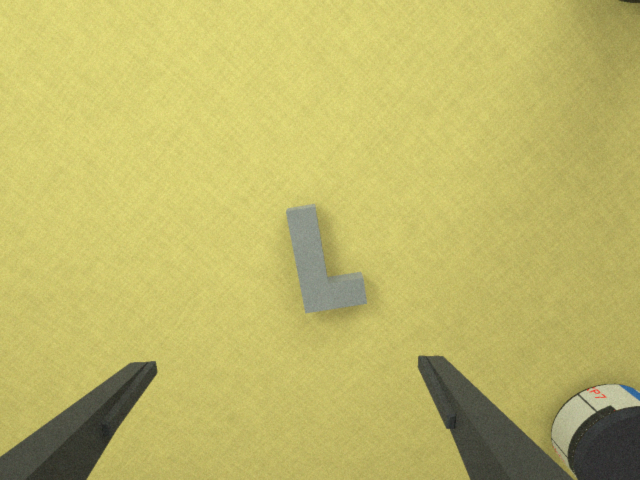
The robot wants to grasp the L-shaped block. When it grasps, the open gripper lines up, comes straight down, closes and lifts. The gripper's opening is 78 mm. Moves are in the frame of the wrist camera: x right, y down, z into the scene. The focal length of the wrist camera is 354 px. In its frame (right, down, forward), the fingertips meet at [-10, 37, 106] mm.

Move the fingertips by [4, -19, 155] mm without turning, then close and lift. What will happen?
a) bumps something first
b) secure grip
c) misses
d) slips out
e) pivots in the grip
b

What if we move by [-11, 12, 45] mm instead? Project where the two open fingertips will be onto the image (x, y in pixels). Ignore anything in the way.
[180, 357] and [363, 353]

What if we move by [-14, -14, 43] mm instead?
[170, 295] and [356, 292]

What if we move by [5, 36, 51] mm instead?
[220, 405] and [396, 402]
